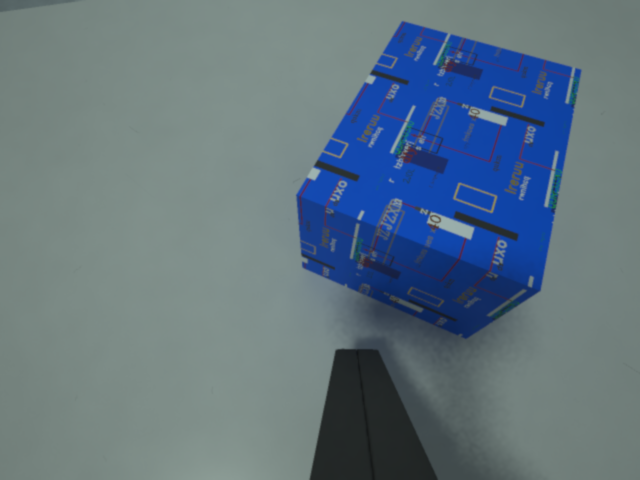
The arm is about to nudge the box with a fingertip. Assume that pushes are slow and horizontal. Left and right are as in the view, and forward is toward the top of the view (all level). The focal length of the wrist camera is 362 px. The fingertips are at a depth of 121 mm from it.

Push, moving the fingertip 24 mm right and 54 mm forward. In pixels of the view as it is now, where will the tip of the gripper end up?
(409, 219)

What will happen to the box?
It slides along with almost no turn.
